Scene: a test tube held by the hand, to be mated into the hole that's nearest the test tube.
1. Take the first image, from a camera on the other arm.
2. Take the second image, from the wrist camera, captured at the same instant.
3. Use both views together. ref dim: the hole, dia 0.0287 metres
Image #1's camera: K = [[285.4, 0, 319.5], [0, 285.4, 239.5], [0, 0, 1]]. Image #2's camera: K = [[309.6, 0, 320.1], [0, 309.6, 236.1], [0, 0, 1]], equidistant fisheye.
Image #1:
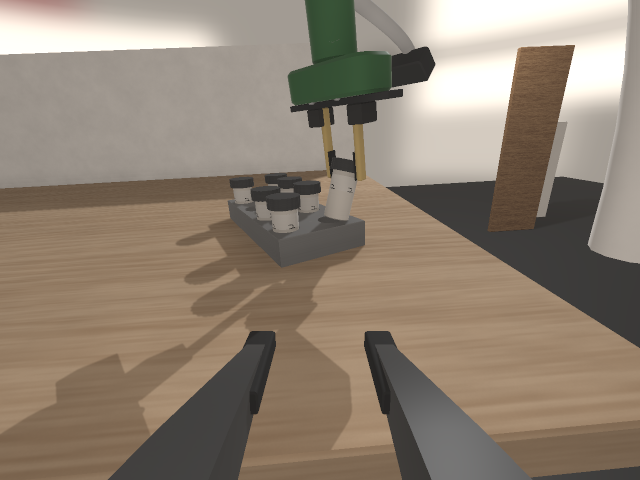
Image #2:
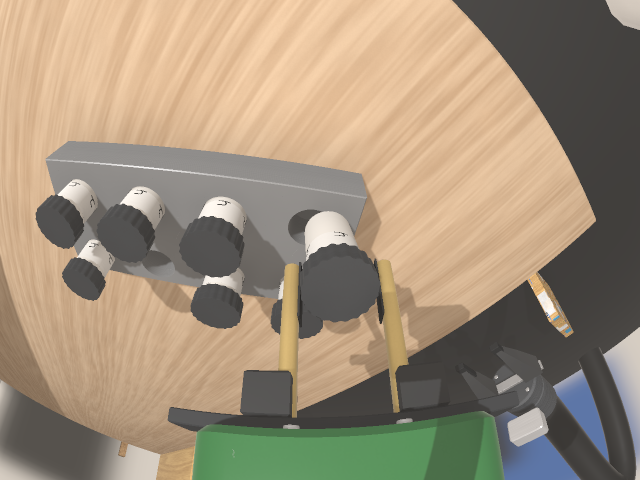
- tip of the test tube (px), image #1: (335, 217)
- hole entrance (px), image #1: (330, 219)
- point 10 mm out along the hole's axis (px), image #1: (329, 210)
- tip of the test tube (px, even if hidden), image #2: (327, 232)
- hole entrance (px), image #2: (311, 228)
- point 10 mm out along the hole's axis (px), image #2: (310, 239)
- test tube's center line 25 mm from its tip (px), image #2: (331, 251)
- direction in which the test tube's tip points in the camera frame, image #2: [-0.07, -0.42, 0.91]
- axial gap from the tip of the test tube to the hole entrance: 3.5 mm
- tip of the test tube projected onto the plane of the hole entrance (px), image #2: (327, 228)
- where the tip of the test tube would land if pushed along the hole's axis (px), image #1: (336, 220)

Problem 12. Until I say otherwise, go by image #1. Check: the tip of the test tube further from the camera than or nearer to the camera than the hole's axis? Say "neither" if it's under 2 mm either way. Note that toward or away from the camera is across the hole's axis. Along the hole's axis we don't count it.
nearer

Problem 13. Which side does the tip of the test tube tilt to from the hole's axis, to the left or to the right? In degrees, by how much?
14 degrees left

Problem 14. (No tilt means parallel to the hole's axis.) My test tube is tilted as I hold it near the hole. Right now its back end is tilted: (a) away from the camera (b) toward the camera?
a

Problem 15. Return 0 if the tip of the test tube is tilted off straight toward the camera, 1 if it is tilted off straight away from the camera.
0
